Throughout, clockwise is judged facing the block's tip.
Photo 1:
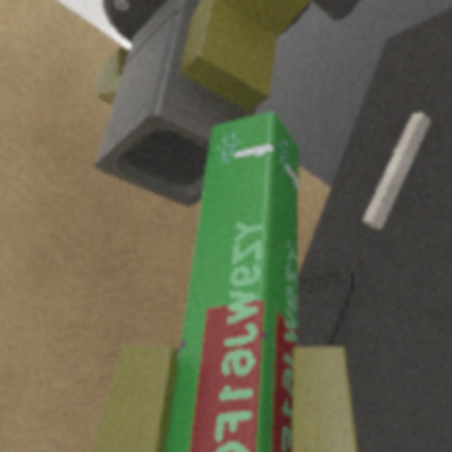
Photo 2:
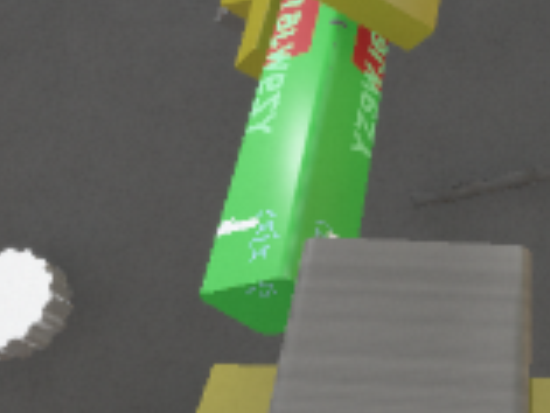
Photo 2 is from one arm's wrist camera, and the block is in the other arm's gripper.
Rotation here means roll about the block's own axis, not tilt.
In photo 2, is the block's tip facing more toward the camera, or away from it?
toward

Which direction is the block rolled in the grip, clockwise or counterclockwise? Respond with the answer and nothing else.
clockwise

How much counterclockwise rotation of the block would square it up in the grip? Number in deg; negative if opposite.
22
